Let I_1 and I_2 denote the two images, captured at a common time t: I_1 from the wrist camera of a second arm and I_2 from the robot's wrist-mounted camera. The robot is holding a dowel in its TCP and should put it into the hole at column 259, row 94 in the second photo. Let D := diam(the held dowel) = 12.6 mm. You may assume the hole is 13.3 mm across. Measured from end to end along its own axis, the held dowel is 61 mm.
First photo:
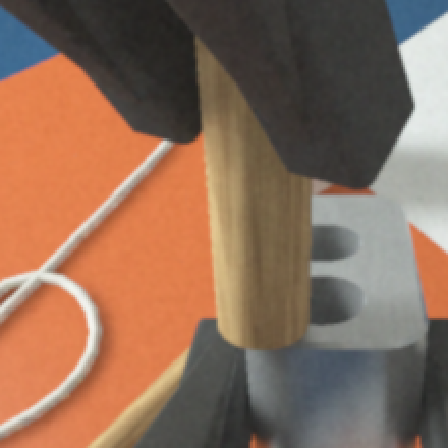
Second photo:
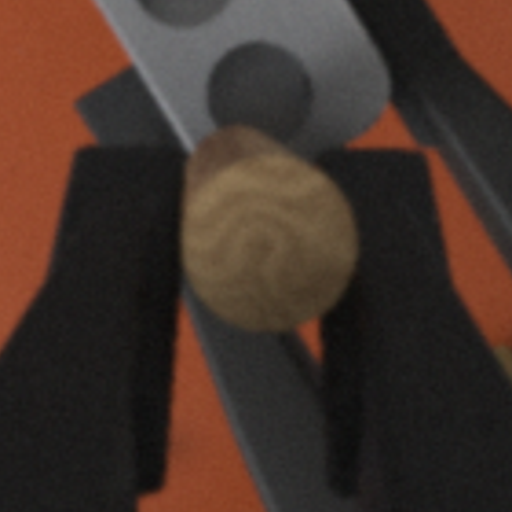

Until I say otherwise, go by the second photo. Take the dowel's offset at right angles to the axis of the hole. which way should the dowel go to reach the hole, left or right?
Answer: right
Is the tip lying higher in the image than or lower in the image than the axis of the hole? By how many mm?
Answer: lower, 10.1 mm
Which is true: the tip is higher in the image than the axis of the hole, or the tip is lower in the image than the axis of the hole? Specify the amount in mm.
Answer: lower, 10.1 mm
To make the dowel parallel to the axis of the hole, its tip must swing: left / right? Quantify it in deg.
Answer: right, 3°
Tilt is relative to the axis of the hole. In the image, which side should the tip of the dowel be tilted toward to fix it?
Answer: Right
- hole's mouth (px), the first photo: (321, 299)
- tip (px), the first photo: (264, 321)
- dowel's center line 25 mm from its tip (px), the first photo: (259, 150)
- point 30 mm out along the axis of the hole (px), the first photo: (318, 95)
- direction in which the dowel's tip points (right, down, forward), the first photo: [-0.03, 0.82, 0.56]
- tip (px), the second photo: (236, 177)
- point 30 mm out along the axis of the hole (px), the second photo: (261, 94)
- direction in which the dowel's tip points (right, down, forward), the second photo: [-0.05, 0.01, 1.00]
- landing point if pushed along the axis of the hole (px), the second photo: (236, 176)
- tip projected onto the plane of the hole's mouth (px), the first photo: (264, 326)
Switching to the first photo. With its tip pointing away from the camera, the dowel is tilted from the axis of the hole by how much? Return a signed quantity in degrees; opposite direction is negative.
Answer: 2
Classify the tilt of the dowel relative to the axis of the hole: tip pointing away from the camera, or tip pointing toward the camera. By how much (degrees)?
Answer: away, 2°
